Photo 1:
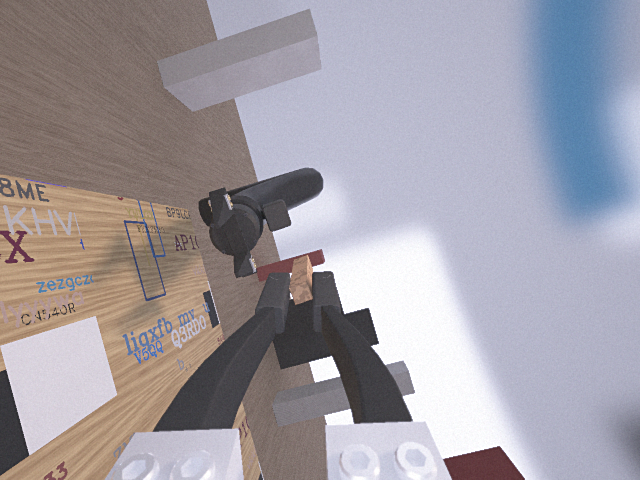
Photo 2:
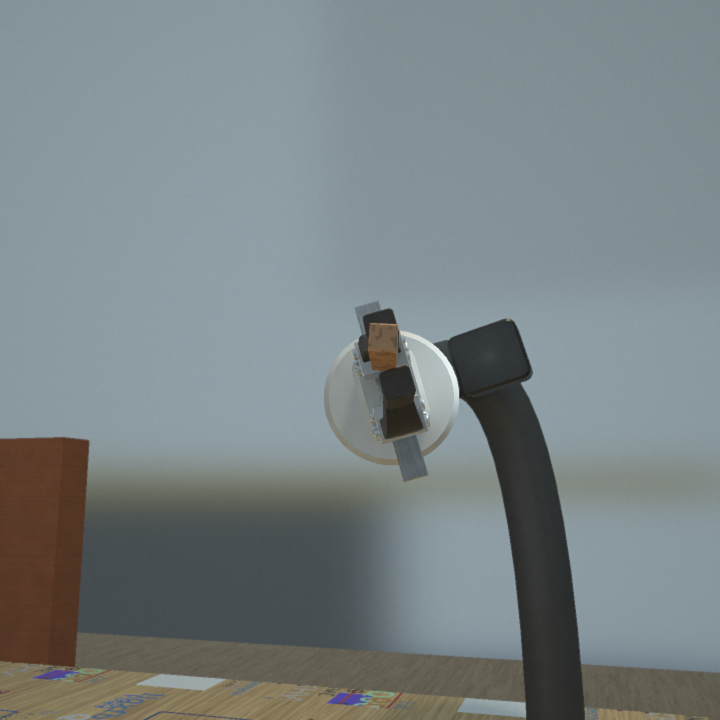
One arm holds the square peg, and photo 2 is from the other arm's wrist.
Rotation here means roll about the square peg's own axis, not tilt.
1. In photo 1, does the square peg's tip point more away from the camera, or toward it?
Away
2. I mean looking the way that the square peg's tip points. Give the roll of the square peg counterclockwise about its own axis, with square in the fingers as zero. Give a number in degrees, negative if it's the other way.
18.9
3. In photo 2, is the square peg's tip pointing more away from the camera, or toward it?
Toward
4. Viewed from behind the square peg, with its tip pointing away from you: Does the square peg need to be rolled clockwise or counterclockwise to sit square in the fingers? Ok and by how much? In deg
Clockwise, 18.9 degrees
